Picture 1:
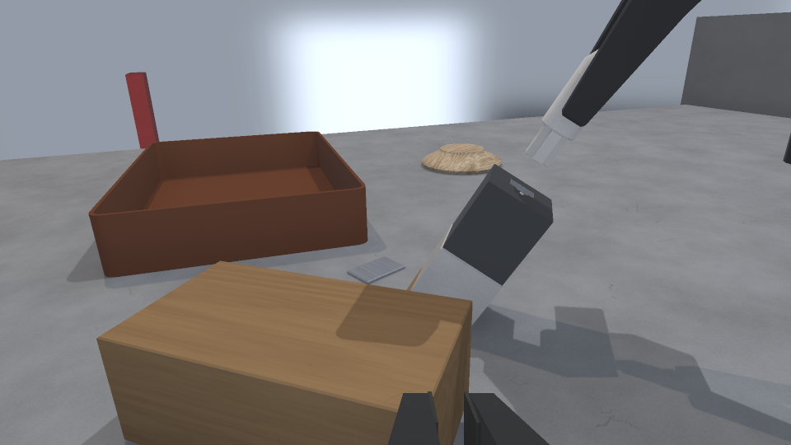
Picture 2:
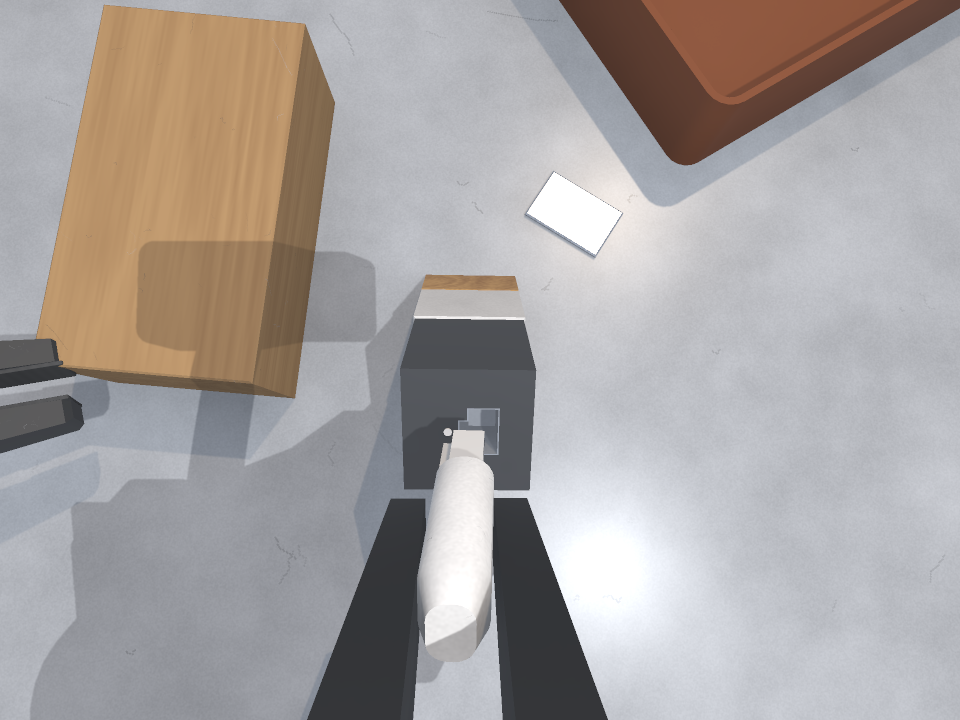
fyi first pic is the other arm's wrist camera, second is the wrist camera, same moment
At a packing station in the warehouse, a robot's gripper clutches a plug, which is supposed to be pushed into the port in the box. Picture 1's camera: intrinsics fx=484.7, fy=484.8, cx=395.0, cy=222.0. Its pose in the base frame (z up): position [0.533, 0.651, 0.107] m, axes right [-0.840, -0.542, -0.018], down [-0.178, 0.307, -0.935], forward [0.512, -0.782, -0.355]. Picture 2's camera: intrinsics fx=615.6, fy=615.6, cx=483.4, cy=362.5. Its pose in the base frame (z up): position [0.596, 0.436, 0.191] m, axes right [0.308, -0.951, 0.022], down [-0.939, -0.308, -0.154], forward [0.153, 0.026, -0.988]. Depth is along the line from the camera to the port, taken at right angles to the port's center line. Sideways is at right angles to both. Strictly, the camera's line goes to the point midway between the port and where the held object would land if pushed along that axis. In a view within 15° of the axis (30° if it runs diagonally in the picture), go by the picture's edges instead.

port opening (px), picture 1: [522, 188]
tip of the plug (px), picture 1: [536, 158]
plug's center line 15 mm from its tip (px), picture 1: [557, 130]
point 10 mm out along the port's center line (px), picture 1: [534, 171]
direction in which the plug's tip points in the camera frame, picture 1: [-0.46, 0.75, 0.47]
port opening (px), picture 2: [483, 432]
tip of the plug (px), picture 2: [468, 453]
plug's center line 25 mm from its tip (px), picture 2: [461, 522]
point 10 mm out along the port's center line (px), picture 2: [483, 452]
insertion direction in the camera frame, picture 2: [-0.01, -0.37, 0.93]
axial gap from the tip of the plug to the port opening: 16 mm
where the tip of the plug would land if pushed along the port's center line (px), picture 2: [469, 420]
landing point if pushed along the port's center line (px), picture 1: [516, 186]

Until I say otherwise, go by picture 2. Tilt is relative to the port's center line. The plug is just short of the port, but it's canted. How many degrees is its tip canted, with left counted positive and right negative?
-2°

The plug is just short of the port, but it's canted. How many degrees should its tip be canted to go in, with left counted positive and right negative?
+2°

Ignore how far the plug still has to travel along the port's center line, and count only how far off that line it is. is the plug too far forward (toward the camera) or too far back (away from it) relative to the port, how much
too far forward, 3 mm

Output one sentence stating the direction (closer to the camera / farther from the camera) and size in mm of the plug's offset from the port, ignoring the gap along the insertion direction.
The plug is 3 mm closer to the camera.

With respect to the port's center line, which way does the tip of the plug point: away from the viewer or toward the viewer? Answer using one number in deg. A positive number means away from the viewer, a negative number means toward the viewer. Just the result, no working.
0

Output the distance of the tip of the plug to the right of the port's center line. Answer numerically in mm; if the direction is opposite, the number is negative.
-3

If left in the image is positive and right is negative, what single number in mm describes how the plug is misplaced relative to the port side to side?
+3 mm
